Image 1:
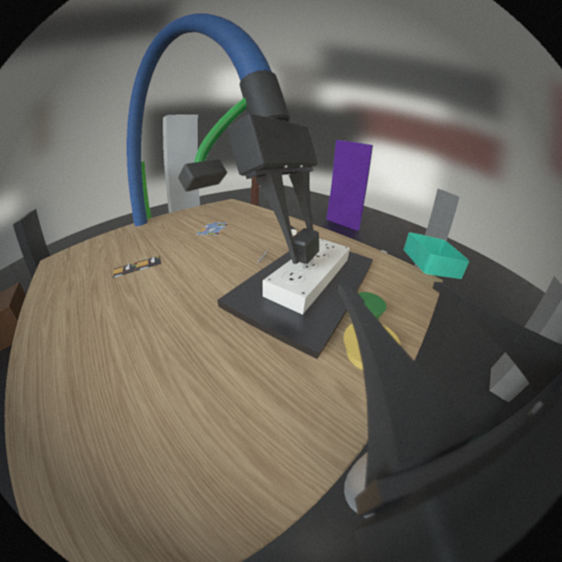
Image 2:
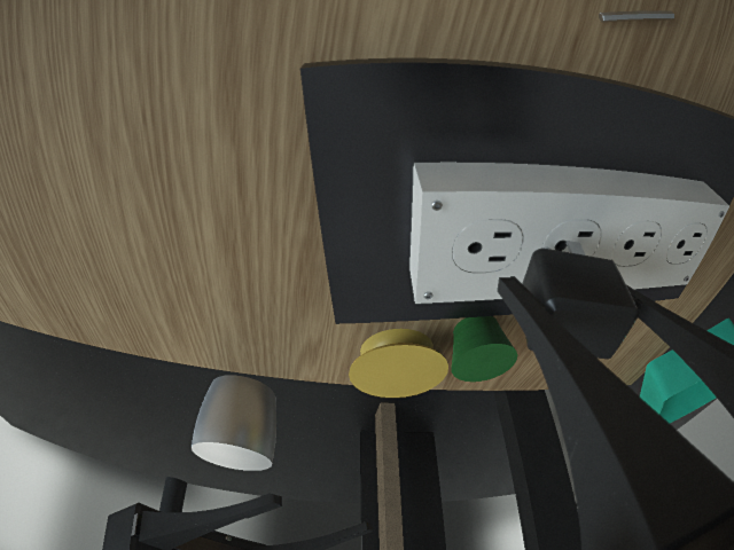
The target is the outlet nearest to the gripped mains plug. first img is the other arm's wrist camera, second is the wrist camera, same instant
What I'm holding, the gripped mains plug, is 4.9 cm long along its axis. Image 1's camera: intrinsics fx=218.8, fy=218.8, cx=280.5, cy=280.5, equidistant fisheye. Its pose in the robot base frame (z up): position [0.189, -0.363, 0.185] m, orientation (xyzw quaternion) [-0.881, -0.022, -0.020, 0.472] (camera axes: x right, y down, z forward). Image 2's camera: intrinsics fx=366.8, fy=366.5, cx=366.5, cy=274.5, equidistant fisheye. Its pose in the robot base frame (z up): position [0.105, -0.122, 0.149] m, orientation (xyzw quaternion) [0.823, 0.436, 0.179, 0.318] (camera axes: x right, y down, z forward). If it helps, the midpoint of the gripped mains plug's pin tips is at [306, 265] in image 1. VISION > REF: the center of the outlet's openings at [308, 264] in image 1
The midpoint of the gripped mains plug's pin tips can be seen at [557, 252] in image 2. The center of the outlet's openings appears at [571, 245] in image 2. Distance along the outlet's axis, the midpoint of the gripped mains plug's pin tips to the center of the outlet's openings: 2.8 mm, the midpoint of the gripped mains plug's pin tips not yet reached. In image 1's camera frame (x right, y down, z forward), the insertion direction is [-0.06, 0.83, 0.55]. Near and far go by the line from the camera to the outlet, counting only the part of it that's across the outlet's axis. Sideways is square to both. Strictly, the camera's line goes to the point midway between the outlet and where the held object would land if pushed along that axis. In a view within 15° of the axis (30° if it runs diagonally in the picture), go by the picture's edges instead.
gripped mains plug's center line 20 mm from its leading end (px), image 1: [305, 253]
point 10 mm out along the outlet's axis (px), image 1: [308, 258]
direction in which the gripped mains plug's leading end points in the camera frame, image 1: [0.13, 0.74, 0.66]
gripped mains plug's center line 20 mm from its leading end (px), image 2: [568, 281]
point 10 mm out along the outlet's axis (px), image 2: [581, 260]
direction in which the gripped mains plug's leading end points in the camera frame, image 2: [0.20, -0.61, 0.77]
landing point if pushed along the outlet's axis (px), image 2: [555, 248]
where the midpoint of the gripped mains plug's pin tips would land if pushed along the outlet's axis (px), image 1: [306, 267]
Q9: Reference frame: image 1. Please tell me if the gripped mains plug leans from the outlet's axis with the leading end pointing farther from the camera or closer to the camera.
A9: farther
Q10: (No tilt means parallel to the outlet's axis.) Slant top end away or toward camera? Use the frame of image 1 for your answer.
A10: away
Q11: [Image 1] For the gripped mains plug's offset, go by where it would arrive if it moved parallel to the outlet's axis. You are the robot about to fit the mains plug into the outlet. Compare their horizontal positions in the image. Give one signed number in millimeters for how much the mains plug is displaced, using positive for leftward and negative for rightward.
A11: +1.8 mm
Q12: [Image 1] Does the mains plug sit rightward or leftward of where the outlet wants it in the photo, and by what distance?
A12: Leftward, 1.8 mm
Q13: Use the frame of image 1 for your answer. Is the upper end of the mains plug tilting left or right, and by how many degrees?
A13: Left, 9 degrees
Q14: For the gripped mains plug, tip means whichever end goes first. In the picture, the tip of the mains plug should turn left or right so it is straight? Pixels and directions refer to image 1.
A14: left
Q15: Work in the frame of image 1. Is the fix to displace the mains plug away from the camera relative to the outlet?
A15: Yes
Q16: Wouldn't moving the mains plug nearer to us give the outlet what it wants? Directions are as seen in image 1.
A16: No
